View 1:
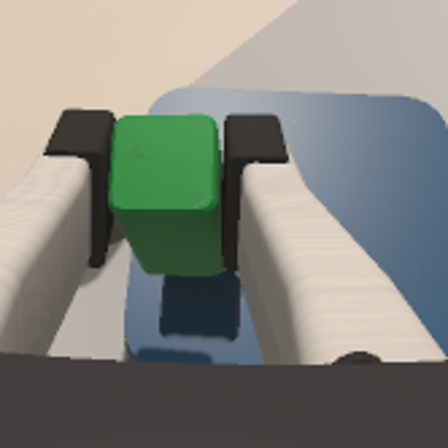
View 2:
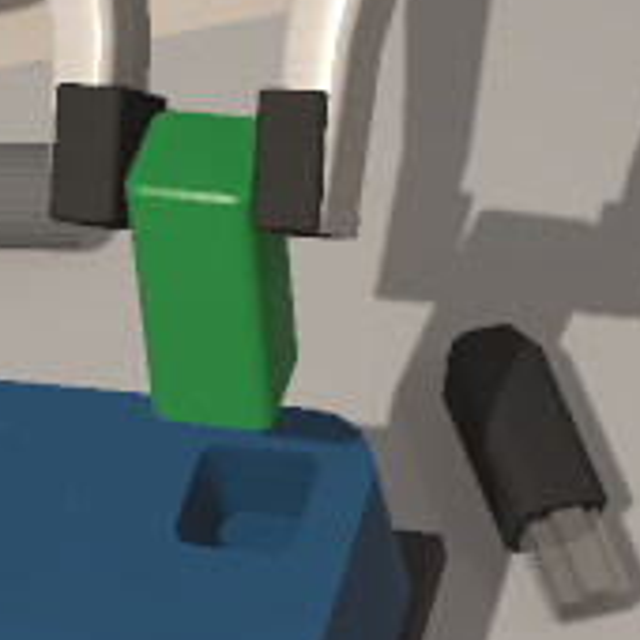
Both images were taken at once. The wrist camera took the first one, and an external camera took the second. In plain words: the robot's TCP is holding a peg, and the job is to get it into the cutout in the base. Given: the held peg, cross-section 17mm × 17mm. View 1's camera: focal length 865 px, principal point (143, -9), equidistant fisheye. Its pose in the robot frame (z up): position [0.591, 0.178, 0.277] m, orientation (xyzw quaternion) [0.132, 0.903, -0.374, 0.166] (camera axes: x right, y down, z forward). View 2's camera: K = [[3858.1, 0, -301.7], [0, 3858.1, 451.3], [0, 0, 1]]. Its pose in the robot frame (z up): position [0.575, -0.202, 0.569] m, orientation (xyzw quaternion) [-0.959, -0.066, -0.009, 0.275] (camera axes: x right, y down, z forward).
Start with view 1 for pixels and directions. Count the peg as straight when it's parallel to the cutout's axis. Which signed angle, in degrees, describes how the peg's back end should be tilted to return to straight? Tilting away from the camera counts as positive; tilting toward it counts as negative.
+9°

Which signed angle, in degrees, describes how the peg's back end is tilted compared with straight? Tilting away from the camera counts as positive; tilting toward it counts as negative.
-9°

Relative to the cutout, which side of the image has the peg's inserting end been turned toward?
Right

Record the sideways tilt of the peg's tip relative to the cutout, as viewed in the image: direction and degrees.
Right, 5°

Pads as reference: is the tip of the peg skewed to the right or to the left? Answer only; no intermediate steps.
right

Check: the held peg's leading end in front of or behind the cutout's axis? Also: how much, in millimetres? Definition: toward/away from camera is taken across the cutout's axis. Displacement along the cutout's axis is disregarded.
behind, 3.5 mm

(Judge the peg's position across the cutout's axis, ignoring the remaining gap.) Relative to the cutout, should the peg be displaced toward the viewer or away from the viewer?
Toward the viewer

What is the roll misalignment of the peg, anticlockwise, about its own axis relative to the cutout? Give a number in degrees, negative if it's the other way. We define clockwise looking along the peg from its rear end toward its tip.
2

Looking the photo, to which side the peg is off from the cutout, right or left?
Left

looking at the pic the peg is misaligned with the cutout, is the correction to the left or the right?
to the right
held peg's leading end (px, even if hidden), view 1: (184, 235)
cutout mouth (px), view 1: (200, 305)
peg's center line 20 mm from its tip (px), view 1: (175, 205)
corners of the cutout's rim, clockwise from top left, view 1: (164, 267), (241, 272), (238, 344), (157, 339)
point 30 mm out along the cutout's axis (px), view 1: (205, 253)
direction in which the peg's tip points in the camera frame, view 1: [0.12, 0.53, 0.84]
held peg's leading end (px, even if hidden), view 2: (226, 386)
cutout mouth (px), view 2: (246, 498)
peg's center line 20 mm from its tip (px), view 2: (214, 277)
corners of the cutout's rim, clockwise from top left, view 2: (203, 442), (324, 453), (291, 555), (169, 542)
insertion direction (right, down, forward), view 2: [0.30, 0.61, 0.74]
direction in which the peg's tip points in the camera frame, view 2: [0.17, 0.71, 0.68]
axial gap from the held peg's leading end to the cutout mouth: 30.8 mm
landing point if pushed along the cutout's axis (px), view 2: (269, 520)
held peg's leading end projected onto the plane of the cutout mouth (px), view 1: (183, 291)
